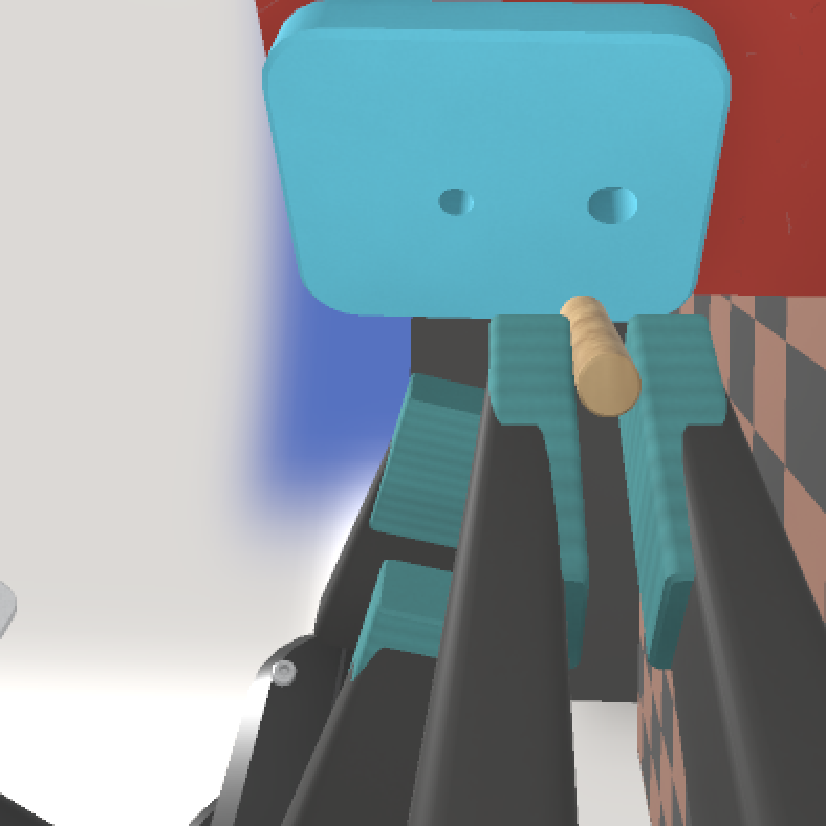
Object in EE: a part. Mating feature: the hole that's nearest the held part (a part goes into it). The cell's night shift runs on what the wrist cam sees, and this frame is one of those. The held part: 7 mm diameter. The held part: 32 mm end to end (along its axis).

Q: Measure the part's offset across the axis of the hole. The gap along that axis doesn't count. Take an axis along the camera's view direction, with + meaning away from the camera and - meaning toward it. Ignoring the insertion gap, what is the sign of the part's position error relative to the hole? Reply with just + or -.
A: -
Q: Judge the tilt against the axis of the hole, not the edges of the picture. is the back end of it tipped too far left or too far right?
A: right
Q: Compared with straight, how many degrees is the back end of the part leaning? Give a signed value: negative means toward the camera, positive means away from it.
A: -34°
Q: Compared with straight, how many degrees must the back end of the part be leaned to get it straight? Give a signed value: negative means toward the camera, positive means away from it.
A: +34°
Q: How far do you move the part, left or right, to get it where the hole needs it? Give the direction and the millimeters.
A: 5.9 mm right
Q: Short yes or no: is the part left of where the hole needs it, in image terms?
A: Yes
